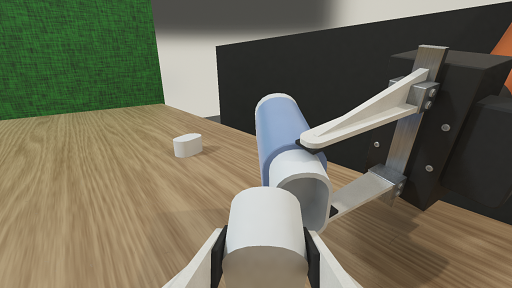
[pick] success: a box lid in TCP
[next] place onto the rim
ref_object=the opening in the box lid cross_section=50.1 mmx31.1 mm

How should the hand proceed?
Tilt the box lid's rear end 6 degrees right and 4 degrees toward the camera, pivoting on its leading end. Shift the box lid 2.0 cm right. Then guide it straight on.
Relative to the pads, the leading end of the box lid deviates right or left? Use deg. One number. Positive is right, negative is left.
0
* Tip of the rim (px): (301, 210)
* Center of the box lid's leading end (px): (265, 222)
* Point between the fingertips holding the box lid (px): (265, 240)
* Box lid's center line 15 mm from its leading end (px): (265, 249)
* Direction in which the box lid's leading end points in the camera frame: [0.04, -0.59, 0.81]
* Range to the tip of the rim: 13.1 cm
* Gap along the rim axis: 0.3 cm
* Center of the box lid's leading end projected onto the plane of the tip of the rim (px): (264, 217)
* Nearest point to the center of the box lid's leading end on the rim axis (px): (303, 214)
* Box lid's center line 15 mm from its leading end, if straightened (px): (268, 247)
